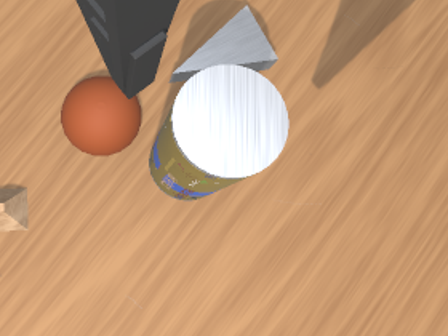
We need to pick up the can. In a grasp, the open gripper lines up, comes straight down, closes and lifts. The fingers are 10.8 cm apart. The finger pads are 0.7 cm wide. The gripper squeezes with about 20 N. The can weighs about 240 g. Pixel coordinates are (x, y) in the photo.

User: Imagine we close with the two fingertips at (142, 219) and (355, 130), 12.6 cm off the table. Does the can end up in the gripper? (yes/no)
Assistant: no
